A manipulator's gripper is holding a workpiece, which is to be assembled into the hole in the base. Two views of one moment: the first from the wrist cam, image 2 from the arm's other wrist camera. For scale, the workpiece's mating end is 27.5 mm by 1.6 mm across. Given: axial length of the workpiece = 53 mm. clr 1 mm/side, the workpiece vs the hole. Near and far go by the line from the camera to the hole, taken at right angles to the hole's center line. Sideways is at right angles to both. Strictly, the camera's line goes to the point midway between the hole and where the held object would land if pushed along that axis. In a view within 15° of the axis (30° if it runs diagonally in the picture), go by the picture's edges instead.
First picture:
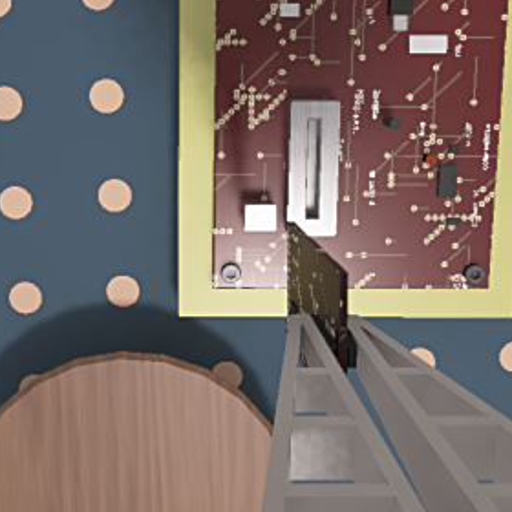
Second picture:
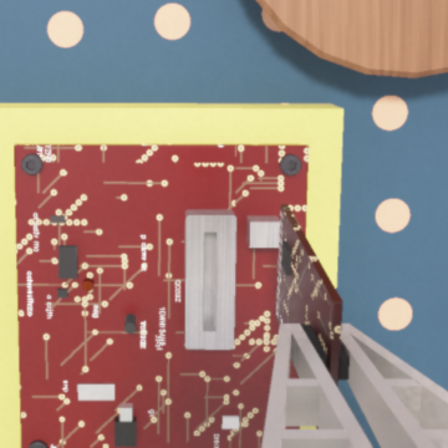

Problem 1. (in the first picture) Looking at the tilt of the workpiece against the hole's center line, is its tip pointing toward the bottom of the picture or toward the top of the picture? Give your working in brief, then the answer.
Tip at (290, 277)
50 mm back along its center line: (338, 346)
If it were straight, that would be at (337, 368)
The difference has a component of 22.0 px toward the top of the picture
At about 5.38 px/mm, that's 22.0 / 5.38 = 4.1 mm
Its rear end leans asin(4.1 / 50) = 5° that way, so its tip points toward the bottom of the picture
Final answer: down

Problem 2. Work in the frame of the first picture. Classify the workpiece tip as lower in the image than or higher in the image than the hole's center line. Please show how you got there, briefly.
Tip at (290, 277), hole at (313, 169)
Gap along the axis ≈ 40.7 mm
Pushed straight in, it lands at (267, 232)
Its miss has a component of 63.2 px toward the bottom of the picture
Scale that way ≈ 3.32 px/mm
Offset = 63.2 / 3.32 = 19.0 mm
Final answer: lower

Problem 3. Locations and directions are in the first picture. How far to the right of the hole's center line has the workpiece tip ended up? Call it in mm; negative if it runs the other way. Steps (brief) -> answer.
Tip at (290, 277), hole at (313, 169)
Gap along the axis ≈ 40.7 mm
Pushed straight in, it lands at (267, 232)
Its miss has a component of 44.7 px left
Scale that way ≈ 3.4 px/mm
Offset = 44.7 / 3.4 = 13.1 mm
Final answer: -13.1
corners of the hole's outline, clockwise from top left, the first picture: (309, 119), (321, 119), (318, 218), (306, 218)
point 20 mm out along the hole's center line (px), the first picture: (328, 183)
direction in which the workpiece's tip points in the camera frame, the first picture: [0.00, -0.07, 1.00]
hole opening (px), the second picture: (210, 283)
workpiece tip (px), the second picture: (281, 260)
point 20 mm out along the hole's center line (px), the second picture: (216, 307)
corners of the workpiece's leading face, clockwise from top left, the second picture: (280, 203), (287, 203), (282, 315), (275, 315)
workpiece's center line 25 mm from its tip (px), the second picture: (301, 306)
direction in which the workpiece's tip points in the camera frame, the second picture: [0.00, -0.23, 0.97]
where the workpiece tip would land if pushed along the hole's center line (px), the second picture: (257, 218)

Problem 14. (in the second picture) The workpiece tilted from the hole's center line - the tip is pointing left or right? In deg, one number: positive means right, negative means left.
2

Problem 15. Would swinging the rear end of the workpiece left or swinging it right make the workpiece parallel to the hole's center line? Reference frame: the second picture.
right
